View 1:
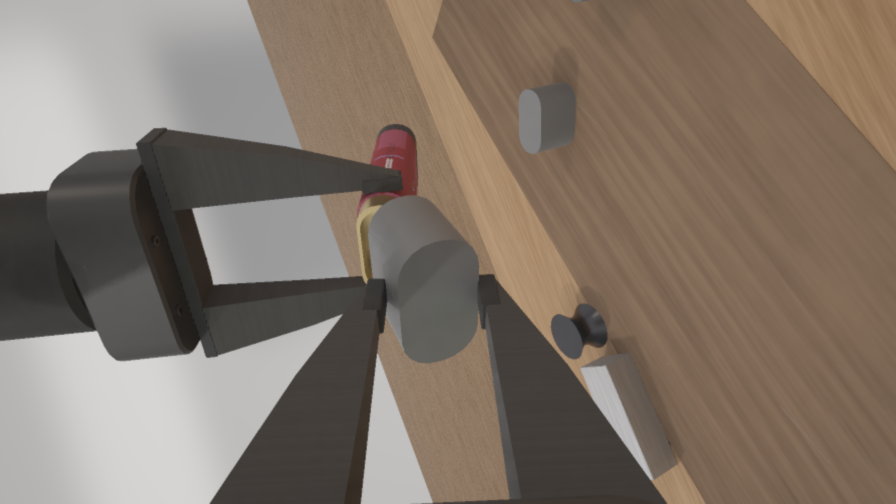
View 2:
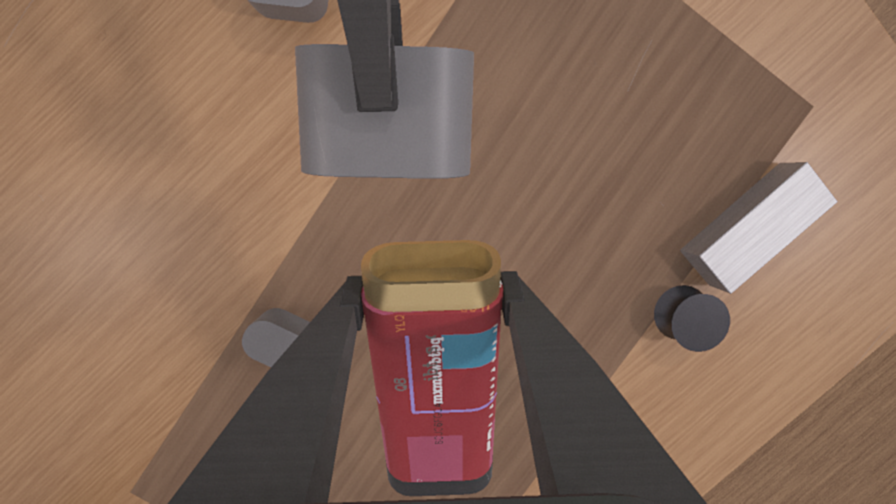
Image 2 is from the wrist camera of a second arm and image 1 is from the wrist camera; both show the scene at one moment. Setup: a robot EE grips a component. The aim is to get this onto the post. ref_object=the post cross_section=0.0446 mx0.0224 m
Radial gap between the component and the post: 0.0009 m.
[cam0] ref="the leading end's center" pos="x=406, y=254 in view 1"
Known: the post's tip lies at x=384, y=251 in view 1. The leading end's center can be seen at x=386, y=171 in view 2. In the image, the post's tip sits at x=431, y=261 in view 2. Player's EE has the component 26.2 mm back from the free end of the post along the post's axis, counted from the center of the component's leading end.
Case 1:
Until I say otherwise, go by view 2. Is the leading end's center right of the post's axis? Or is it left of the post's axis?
left

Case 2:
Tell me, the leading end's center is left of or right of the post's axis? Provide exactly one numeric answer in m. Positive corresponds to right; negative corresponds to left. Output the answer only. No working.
-0.0119

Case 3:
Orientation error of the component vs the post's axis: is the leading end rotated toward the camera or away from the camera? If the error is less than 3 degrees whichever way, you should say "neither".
toward

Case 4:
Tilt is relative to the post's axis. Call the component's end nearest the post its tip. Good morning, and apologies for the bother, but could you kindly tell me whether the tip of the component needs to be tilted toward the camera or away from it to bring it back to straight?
Away

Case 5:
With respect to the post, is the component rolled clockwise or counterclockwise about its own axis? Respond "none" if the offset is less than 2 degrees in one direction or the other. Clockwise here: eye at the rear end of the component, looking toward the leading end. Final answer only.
none

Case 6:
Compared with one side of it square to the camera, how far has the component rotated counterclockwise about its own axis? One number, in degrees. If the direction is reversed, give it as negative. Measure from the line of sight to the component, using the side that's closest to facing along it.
-4.7

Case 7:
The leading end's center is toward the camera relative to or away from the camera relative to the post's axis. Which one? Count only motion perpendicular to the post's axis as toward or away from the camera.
away

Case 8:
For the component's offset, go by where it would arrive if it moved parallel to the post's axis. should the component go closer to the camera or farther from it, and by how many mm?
closer to the camera, 12.4 mm

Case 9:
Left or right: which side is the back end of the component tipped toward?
Right

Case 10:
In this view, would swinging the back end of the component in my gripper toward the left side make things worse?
No
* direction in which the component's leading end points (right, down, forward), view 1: [-0.39, -0.49, 0.78]
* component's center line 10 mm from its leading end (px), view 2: x=386, y=138
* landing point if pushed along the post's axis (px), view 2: x=393, y=241
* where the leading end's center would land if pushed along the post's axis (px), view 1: x=408, y=224

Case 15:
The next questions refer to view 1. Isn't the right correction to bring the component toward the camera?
No

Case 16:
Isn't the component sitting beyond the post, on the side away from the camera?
No

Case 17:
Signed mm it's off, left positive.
-9.3 mm

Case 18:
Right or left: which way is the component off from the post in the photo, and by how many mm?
Right, 9.3 mm
